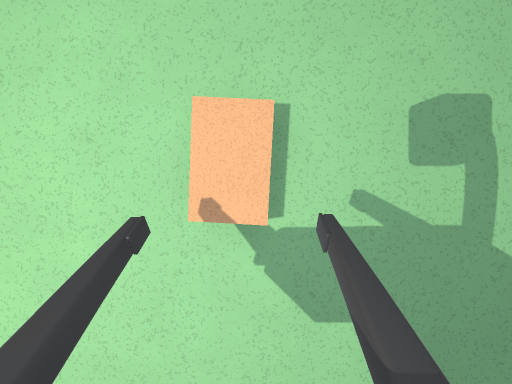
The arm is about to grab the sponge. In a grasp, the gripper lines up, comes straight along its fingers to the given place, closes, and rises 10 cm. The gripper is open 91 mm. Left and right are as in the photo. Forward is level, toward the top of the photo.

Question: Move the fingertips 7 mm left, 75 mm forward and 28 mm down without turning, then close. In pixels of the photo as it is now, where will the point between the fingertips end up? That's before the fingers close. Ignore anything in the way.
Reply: [225, 100]

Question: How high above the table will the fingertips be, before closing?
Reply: 42 mm

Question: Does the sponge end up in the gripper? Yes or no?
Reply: No

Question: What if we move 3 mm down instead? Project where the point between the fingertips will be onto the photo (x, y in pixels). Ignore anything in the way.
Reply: [232, 221]

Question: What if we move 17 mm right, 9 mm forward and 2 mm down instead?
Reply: [263, 205]
